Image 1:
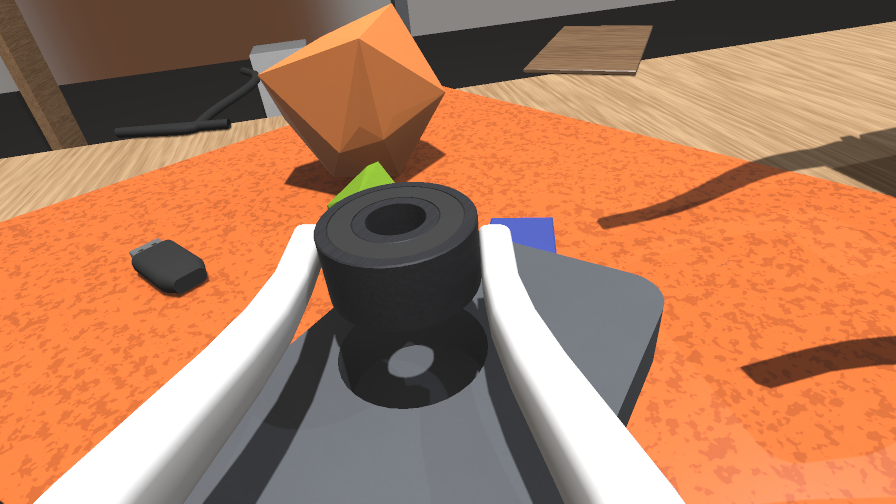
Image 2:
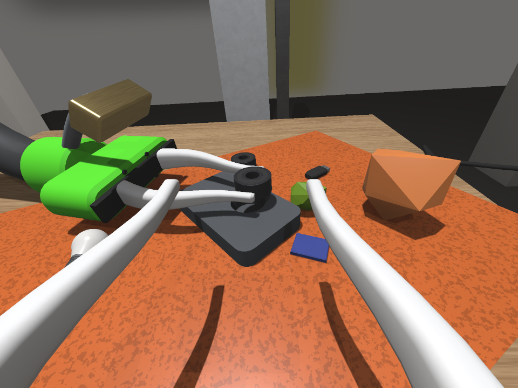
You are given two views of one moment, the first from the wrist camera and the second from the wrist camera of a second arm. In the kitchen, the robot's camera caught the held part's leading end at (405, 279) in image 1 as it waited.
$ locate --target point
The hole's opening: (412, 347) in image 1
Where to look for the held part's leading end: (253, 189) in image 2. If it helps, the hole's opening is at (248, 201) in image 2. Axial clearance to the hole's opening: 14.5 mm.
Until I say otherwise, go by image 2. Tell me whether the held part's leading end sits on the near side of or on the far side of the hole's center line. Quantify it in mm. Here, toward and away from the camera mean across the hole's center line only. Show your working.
Image 2: lower end at (253, 189), hole at (248, 201)
Image 1: lower end at (405, 279), hole at (412, 347)
Let g be the gap along the axis, d the offset away from image 2's camera, and s the offset to the right in image 2
s ≈ 6.6 mm
In image 2 it looks 10.3 mm out along the axis: 0.81 g + 0.59 d - 0.01 s = 10.3
In image 1 it looks 1.0 mm across the axis (right is positive): -0.99 d - 0.17 s = 1.0
Solving: g = 14.4 mm, d = -2.1 mm
So: 2.1 mm to the near side
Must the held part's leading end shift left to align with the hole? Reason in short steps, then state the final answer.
Lower end at (253, 189), hole at (248, 201)
Gap along the axis ≈ 14.5 mm
Pushed straight in, it lands at (255, 202)
Its miss has a component of 6.8 px right
Scale that way ≈ 1.02 px/mm
Offset = 6.8 / 1.02 = 6.7 mm
So: yes
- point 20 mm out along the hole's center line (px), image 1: (401, 278)
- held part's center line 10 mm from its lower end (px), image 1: (399, 242)
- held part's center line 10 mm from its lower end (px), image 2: (252, 180)
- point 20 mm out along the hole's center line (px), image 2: (246, 184)
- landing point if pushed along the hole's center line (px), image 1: (413, 327)
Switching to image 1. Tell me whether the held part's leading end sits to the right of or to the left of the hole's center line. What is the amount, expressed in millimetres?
1.0 mm right
